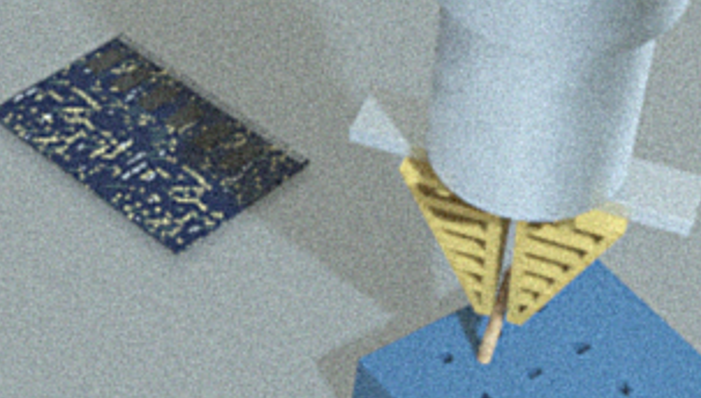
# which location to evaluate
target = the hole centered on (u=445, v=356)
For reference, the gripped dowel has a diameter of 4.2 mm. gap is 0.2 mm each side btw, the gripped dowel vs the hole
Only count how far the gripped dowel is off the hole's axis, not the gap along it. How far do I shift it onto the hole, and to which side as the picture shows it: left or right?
11.3 mm to the left
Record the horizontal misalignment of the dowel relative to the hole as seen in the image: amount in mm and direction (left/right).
11.3 mm right
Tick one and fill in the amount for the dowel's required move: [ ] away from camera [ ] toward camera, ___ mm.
Toward camera, 2.6 mm
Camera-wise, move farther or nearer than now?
Nearer
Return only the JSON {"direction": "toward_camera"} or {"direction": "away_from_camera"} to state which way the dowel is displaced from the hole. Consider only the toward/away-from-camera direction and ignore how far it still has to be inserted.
{"direction": "away_from_camera"}
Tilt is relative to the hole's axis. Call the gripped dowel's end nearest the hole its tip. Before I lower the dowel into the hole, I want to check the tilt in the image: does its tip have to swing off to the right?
Yes
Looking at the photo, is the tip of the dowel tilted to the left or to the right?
To the left.
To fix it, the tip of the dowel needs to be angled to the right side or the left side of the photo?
It needs to be angled to the right side.
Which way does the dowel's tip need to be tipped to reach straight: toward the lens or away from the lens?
Away from the lens, by 4°.
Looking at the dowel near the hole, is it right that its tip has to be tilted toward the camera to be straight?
No
